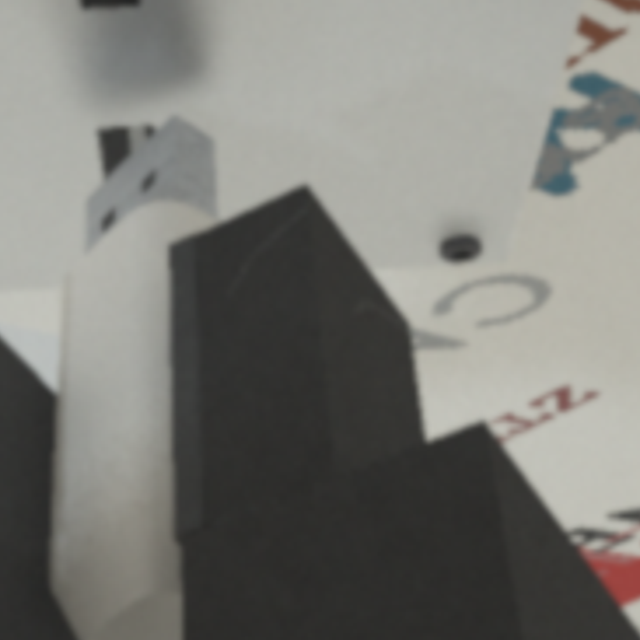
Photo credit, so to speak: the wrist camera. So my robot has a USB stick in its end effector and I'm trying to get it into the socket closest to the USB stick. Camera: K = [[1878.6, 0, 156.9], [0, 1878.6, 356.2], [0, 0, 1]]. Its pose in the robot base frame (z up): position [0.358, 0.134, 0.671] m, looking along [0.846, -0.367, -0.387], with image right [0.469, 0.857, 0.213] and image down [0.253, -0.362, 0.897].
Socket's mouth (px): [129, 161]
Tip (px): [149, 169]
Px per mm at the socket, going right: 11.5
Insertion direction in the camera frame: [-0.04, -0.92, 0.39]
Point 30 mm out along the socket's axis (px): [143, 488]
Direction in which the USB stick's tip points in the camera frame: [-0.01, -0.71, 0.70]
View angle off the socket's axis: 61 degrees
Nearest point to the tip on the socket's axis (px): [131, 200]

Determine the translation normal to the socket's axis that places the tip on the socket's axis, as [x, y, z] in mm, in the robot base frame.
[4.1, -4.0, -0.3]

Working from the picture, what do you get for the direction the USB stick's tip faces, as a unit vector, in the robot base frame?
[0.41, 0.00, -0.91]

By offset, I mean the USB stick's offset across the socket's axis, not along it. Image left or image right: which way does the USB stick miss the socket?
Image right

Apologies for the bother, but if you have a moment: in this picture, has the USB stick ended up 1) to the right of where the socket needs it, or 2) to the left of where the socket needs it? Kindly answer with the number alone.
1

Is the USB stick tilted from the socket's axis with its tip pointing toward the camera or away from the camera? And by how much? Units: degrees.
Away, 22 degrees

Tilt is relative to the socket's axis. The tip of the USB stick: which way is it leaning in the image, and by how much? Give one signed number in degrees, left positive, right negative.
-2°

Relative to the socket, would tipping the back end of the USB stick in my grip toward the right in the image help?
Yes

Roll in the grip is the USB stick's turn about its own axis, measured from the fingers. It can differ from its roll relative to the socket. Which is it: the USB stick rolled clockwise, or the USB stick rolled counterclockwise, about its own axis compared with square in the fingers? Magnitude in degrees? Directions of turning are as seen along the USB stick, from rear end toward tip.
Counterclockwise, 19 degrees

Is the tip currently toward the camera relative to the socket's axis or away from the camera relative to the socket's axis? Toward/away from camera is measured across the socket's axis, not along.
Toward

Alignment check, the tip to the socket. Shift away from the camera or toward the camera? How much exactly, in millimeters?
Away, 5.5 mm

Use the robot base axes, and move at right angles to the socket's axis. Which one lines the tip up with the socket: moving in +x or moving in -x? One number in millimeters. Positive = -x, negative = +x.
-4.1

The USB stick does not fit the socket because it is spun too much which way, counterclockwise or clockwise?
clockwise
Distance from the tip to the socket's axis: 5.7 mm
